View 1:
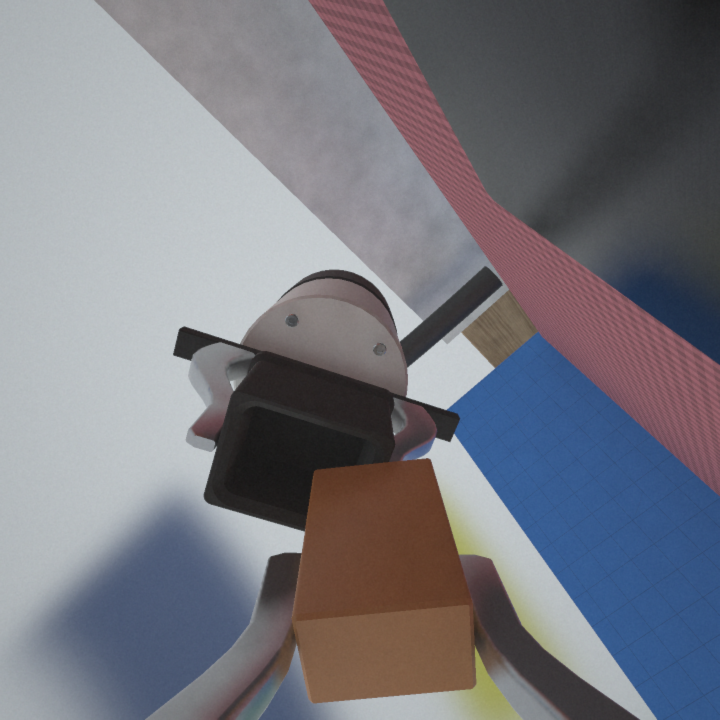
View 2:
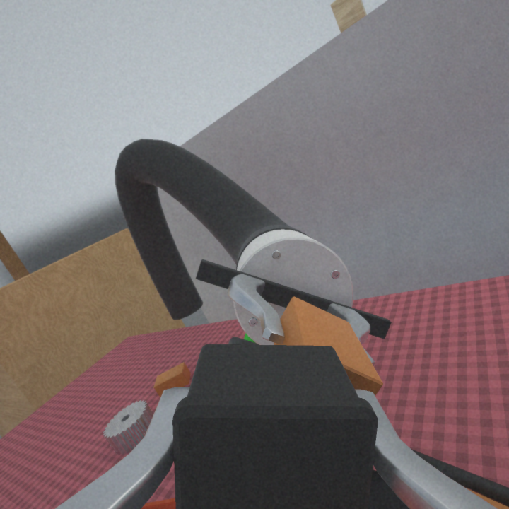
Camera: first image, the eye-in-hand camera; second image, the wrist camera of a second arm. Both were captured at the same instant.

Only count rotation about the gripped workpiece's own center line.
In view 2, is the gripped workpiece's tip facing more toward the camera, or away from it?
Toward
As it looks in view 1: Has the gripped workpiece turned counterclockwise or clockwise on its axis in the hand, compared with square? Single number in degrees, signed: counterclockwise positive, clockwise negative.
8
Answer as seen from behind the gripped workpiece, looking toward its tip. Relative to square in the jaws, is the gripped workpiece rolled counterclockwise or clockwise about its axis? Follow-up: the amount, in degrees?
Counterclockwise, 8°
